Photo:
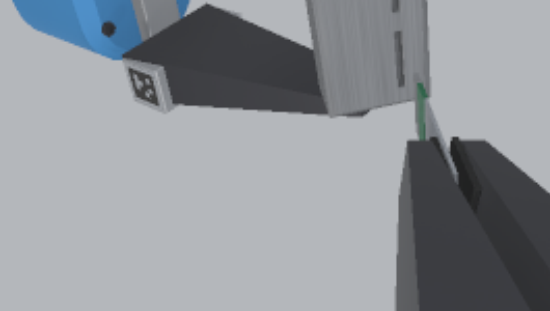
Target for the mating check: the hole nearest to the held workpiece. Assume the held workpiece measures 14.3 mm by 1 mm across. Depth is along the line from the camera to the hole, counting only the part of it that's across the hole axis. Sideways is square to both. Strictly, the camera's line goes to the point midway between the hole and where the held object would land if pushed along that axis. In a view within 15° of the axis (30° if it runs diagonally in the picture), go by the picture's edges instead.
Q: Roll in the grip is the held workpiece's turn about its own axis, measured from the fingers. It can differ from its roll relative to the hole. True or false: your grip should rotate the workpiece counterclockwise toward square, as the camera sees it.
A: False

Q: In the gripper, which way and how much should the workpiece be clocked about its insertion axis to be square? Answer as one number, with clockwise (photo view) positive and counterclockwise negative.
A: 10°

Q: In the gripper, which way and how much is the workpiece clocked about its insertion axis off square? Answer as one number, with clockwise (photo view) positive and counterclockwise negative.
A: -10°

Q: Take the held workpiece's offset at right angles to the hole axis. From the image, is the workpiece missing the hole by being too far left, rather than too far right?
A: Yes

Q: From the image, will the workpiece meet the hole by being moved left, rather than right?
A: No

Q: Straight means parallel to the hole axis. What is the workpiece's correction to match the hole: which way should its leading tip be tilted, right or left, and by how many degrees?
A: Left, 5 degrees
